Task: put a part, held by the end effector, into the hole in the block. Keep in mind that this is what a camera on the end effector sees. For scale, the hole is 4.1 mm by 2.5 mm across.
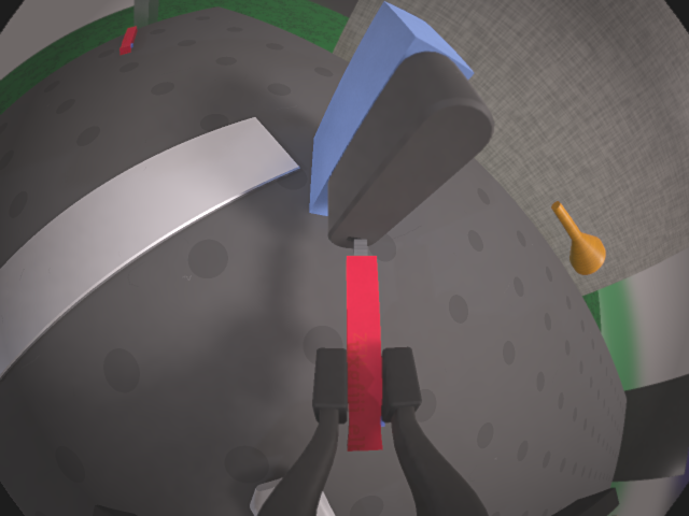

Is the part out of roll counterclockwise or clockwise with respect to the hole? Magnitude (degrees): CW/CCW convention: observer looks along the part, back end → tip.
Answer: Hard to tell from this view: probably between 1° counterclockwise and 41° counterclockwise. A closer look or another angle would help.
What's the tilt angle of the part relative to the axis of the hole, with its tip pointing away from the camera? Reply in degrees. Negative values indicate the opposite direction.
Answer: 2
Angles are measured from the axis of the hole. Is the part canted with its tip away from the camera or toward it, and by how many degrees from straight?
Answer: Tip away from the camera, 2°
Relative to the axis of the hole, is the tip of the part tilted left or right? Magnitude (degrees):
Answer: right, 1°
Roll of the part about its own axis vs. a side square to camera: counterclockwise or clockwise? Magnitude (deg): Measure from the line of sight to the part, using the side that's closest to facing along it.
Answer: Can't tell exactly from this view: somewhere between 33° clockwise and 6° counterclockwise. I'd look again from closer, or from another side.
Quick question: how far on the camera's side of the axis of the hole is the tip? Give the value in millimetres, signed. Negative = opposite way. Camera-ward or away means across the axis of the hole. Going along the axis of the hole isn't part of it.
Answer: -0.9
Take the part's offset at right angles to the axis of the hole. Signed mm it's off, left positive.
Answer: -1.9 mm
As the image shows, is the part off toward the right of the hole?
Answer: Yes
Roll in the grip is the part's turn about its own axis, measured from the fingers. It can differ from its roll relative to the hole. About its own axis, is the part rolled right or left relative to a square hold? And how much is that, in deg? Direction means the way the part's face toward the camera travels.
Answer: Can't tell exactly from this view: probably between 10° left and 29° right. A closer look or another angle would help.
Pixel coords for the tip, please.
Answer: [360, 241]
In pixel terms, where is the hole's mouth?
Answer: [353, 239]
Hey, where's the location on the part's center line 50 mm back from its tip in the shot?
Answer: [364, 423]
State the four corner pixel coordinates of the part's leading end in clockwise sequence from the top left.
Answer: [353, 239], [367, 239], [366, 242], [353, 242]
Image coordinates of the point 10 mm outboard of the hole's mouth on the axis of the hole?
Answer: [355, 272]
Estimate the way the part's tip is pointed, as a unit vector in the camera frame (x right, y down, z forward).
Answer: [0.00, -0.91, 0.42]
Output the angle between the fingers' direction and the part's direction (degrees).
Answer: 30°
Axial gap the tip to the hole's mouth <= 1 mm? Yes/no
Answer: yes
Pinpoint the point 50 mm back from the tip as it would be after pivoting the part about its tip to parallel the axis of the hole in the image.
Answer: [368, 421]
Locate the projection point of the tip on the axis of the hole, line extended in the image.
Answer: [353, 240]
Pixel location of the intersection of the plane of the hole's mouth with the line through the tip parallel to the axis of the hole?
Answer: [360, 240]
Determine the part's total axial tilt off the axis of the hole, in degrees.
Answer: 2°
